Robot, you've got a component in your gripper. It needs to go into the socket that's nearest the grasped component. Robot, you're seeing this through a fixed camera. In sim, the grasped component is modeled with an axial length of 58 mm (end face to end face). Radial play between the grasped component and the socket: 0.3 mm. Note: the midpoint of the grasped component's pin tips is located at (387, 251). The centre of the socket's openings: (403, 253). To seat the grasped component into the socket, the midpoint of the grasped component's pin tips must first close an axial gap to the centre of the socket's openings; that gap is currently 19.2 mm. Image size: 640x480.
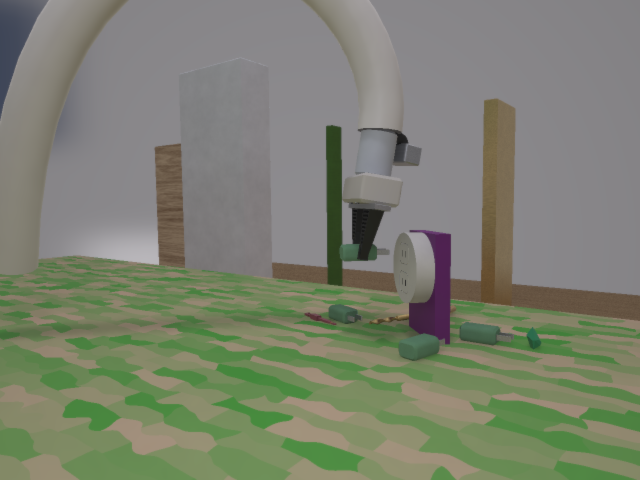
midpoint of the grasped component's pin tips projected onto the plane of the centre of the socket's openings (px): (402, 251)

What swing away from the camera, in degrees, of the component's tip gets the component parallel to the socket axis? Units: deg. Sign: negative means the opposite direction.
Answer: 0.0

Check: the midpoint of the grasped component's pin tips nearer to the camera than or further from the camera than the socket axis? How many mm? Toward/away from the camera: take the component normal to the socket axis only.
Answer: Hard to tell from this view: somewhere between 1 mm nearer and 15 mm further. I'd look again from closer, or from another side.

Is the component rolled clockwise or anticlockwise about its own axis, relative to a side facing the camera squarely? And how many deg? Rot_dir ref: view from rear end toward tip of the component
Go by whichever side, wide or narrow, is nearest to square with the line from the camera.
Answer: Unclear from this view: somewhere between 13.0 degrees clockwise and 28.0 degrees anticlockwise. I'd look again from closer, or from another side.

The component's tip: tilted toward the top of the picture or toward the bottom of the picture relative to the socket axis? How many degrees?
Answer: 0.0 degrees

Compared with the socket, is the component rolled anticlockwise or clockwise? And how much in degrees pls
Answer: Can't tell exactly from this view: probably between 22.0 degrees clockwise and 19.0 degrees anticlockwise. A closer look or another angle would help.

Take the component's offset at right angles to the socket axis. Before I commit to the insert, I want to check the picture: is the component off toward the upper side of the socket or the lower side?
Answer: It's off toward the upper side in the picture.

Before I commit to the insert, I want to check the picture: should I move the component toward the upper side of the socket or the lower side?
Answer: Move it toward the lower side in the picture.

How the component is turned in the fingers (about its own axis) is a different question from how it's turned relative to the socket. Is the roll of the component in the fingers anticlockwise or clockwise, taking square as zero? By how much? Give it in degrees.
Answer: Unclear from this view: probably between 12.0 degrees clockwise and 29.0 degrees anticlockwise. I'd look again from closer, or from another side.
